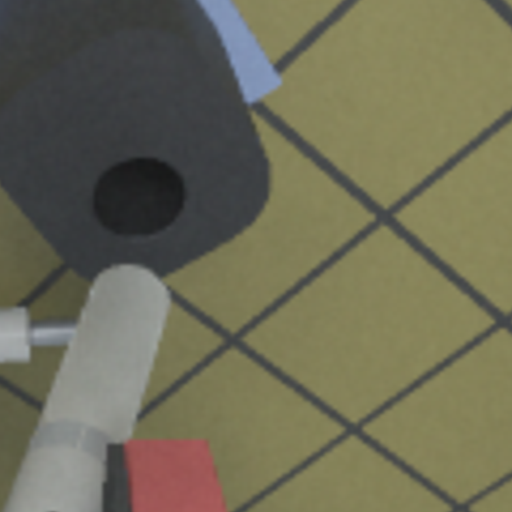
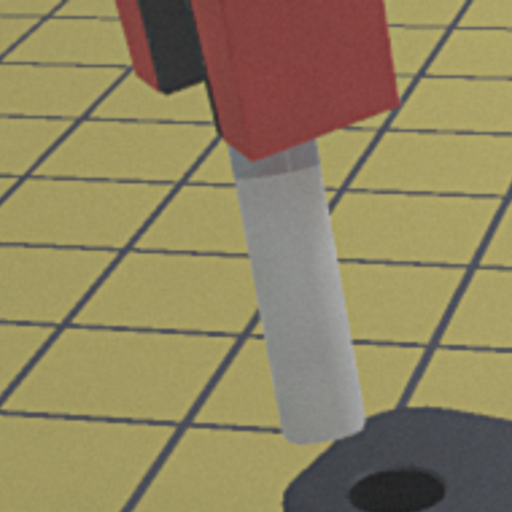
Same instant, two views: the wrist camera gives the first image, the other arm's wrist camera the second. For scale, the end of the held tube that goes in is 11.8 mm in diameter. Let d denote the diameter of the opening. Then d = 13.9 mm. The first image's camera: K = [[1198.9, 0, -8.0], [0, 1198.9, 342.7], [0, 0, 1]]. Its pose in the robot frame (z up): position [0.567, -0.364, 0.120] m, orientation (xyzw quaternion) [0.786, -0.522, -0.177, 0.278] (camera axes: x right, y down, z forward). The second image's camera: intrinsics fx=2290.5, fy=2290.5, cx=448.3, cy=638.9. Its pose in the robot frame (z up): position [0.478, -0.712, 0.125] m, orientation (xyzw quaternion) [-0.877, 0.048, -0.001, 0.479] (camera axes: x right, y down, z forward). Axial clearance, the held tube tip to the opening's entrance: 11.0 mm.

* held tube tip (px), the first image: [131, 295]
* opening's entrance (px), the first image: [139, 200]
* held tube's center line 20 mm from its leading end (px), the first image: [103, 376]
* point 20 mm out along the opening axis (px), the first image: [155, 277]
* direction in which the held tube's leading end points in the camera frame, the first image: [0.28, -0.58, 0.76]
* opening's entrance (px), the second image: [396, 489]
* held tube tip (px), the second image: [325, 434]
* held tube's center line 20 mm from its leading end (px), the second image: [299, 293]
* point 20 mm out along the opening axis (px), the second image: [388, 363]
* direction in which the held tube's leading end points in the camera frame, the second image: [0.16, 0.94, 0.29]
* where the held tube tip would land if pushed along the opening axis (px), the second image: [331, 502]
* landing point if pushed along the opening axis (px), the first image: [124, 253]

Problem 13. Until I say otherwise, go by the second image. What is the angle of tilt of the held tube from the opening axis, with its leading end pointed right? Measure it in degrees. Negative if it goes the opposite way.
+6

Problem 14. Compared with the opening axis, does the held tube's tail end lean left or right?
left

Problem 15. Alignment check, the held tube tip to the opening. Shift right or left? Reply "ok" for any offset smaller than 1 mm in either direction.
right

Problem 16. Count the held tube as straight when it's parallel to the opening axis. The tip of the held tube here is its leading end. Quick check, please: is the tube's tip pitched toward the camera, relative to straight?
Yes

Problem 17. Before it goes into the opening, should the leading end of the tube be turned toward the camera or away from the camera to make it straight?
away

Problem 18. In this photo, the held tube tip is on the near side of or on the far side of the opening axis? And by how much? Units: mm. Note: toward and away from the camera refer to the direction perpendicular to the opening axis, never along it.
2 mm to the near side

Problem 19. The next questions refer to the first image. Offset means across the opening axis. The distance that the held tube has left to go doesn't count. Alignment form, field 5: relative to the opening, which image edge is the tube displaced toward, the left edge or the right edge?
Left edge

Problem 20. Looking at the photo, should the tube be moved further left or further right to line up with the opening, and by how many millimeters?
Further right, 4 mm
